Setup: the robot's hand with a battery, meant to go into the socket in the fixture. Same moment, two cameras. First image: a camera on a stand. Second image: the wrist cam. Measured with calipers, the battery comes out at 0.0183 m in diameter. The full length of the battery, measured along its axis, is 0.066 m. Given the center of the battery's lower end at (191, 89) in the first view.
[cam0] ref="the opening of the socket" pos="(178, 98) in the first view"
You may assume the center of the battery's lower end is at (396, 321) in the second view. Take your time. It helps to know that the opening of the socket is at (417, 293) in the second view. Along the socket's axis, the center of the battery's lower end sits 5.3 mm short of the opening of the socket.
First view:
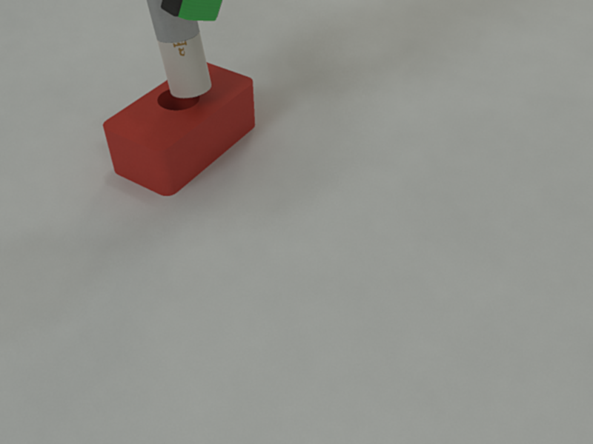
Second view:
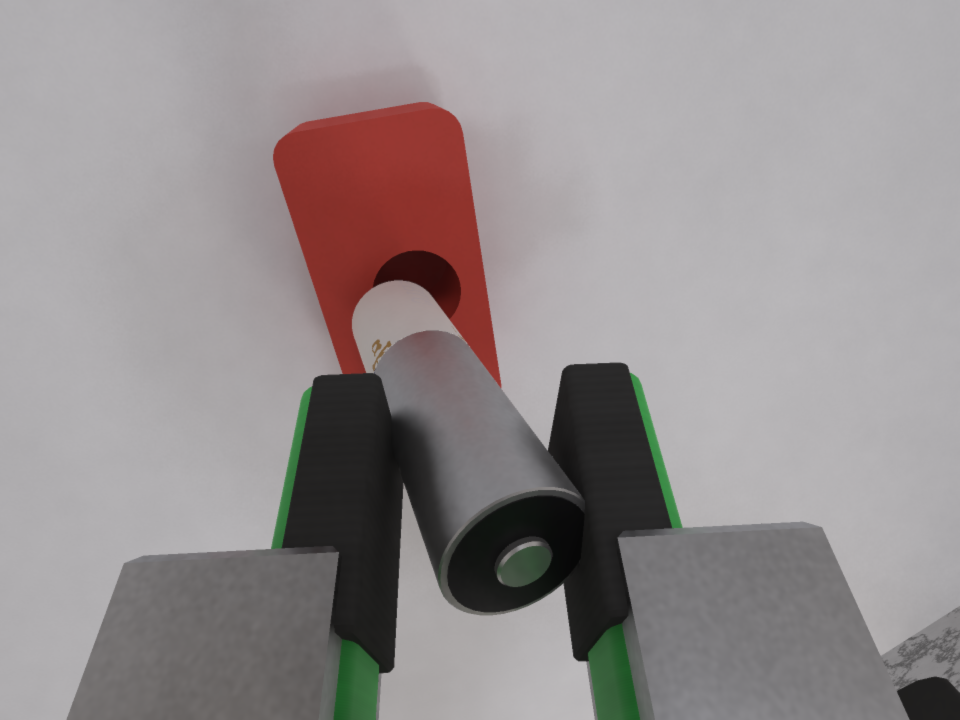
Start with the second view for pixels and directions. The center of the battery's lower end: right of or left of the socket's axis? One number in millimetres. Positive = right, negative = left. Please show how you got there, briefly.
Tip at (396, 321), socket at (417, 293)
Gap along the axis ≈ 5.3 mm
Pushed straight in, it lands at (395, 311)
Its miss has a component of 25.0 px left
Scale that way ≈ 4.66 px/mm
Offset = 25.0 / 4.66 = 5.4 mm
Final answer: -5.4

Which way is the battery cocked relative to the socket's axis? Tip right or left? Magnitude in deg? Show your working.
Tip at (396, 321)
50 mm back along its center line: (475, 470)
If it were straight, that would be at (414, 481)
The difference has a component of 61.6 px right
At about 7.8 px/mm, that's 61.6 / 7.8 = 7.9 mm
Its rear end leans asin(7.9 / 50) = 9° that way, so its tip points left
Final answer: left, 9 deg

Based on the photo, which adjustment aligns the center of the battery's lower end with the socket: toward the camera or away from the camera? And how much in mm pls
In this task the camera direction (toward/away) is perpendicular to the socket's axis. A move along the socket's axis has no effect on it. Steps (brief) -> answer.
The second view: tip at (396, 321), socket at (417, 293)
The first view: tip at (191, 89), socket at (178, 98)
Let g be the gap along the axis, d the offset away from the second view's camera, and s the offset to the right in the second view
s ≈ -5.4 mm
In the second view it looks 4.8 mm out along the axis: 0.37 g + 0.93 d + 0.06 s = 4.8
In the first view it looks 3.5 mm out along the axis: 0.85 g + 0.35 d + 0.4 s = 3.5
Solving: g = 5.3 mm, d = 3.4 mm
Final answer: toward, 3.4 mm
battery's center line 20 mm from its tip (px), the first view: (180, 46)
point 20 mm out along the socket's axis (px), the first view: (172, 58)
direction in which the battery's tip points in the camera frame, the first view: [0.11, 0.78, 0.61]
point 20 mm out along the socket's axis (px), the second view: (426, 332)
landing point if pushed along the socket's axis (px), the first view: (192, 99)

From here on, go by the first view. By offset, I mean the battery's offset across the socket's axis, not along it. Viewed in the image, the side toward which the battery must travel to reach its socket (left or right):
Left

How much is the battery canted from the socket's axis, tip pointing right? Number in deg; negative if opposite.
6
